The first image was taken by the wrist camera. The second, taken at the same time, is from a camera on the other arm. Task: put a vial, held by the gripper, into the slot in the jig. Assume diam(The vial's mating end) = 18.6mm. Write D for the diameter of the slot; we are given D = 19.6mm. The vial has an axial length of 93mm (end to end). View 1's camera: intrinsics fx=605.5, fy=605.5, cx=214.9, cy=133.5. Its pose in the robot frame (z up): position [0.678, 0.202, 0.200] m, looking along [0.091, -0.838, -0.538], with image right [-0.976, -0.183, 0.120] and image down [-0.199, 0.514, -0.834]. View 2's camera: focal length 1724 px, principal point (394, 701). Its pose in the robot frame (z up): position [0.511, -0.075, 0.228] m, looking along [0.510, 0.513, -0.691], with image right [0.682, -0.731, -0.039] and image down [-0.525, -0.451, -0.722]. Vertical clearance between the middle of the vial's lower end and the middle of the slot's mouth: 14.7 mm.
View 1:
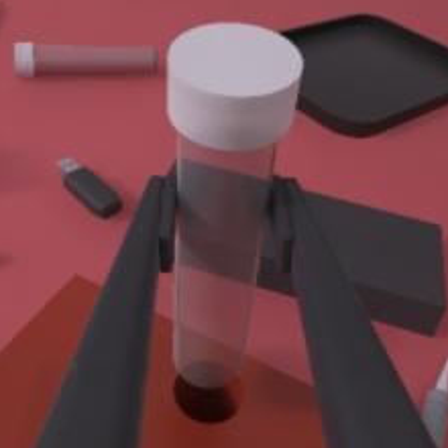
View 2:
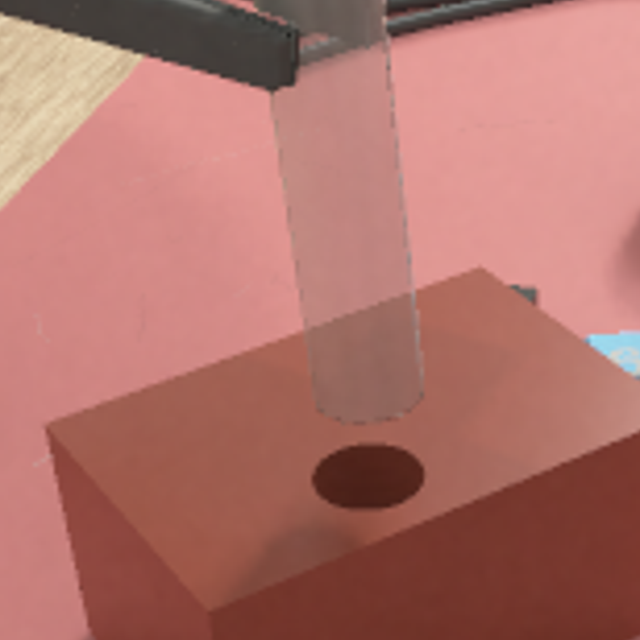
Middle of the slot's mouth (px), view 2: (368, 476)
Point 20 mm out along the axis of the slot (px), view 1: (217, 343)
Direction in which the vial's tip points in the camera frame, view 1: [-0.06, 0.77, 0.64]
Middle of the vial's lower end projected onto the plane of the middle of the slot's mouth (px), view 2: (374, 471)
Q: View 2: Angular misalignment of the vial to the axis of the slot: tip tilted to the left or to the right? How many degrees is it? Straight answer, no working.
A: 4 deg right
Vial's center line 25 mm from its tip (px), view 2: (352, 260)
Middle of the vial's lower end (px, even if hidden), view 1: (208, 356)
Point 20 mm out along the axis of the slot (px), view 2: (362, 378)
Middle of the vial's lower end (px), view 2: (370, 400)
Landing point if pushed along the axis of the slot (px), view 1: (202, 389)
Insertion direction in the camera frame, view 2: [0.04, 0.72, 0.69]
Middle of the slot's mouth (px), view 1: (208, 390)
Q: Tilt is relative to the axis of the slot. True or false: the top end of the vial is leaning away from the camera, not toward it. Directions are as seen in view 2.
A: True
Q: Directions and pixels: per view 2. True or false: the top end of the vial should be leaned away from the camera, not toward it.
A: False
